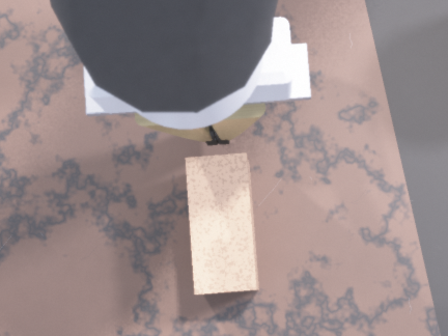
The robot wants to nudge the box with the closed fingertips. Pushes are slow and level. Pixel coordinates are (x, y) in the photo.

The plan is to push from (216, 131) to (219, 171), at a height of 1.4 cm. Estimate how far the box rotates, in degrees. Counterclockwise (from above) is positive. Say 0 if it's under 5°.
0

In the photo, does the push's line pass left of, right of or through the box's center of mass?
Through it

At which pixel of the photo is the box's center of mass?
(223, 226)
